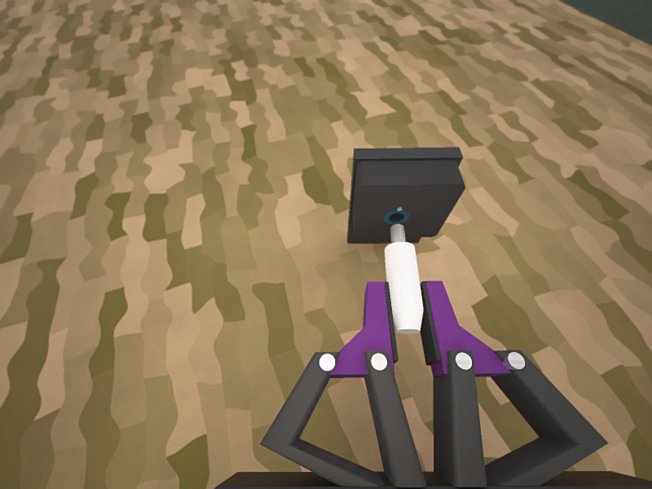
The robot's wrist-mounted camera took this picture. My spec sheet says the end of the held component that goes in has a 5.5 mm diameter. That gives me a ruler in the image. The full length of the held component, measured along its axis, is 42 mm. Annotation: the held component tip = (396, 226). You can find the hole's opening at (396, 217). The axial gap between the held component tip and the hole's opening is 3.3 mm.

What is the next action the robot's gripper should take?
Tilt the held component's back end 2.5° to the right, pivoting on its leading end. Move the held component 2 mm toward the viewer. Then slide it straight in.
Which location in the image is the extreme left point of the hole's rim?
(388, 218)
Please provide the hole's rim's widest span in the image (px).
15 px
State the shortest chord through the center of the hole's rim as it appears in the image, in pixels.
8 px
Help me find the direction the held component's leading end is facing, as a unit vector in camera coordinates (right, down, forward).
[0.04, -0.86, 0.52]
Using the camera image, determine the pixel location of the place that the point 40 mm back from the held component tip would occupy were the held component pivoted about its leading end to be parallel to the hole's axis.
(413, 324)
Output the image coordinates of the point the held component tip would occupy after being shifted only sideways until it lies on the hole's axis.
(397, 224)
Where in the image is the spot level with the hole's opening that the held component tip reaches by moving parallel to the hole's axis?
(395, 219)
